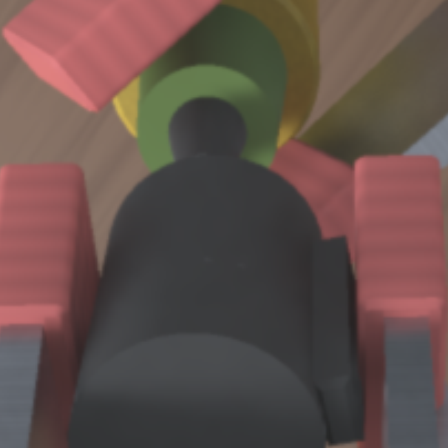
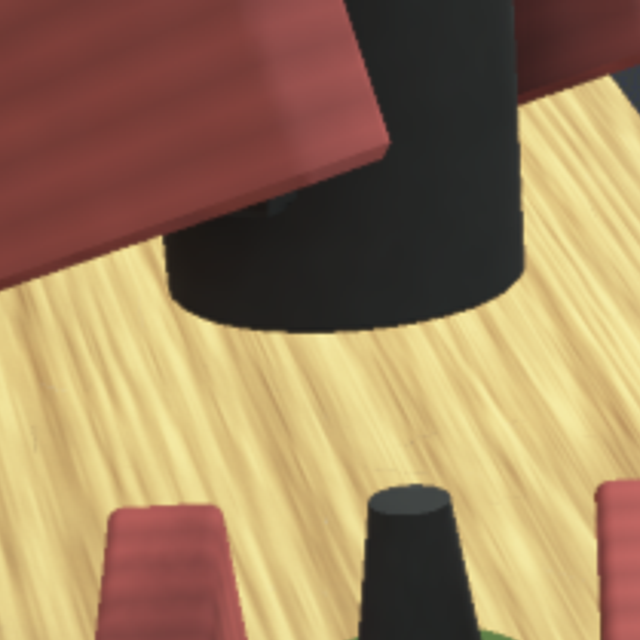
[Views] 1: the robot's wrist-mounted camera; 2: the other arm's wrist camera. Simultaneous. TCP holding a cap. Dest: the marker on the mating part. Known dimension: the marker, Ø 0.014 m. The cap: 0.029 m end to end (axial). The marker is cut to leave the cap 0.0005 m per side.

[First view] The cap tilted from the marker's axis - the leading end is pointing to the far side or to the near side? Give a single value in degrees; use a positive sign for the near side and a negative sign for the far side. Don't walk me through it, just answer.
1

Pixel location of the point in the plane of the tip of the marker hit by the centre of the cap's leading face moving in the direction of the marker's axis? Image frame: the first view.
(221, 196)

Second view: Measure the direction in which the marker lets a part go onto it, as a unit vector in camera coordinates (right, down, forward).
[0.05, 0.87, 0.49]

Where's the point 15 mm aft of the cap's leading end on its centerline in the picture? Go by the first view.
(207, 345)

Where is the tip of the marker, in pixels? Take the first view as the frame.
(202, 177)

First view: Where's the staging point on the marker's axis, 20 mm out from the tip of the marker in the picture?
(191, 284)

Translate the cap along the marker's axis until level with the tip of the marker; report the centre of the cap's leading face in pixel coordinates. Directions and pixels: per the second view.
(364, 502)

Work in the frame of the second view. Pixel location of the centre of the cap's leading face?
(347, 281)

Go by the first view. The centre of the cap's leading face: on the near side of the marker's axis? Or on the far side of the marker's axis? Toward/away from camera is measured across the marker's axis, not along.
far side

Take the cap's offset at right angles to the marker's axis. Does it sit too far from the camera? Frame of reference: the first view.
Yes.

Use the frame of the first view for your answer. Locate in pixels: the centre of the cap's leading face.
(216, 254)

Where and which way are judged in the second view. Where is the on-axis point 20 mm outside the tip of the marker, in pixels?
(381, 95)

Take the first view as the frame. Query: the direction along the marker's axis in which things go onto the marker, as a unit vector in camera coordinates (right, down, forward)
[0.01, -0.53, 0.85]

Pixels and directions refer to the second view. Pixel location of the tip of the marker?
(409, 499)

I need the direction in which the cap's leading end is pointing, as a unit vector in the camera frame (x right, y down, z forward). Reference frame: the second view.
[0.05, 0.87, 0.48]
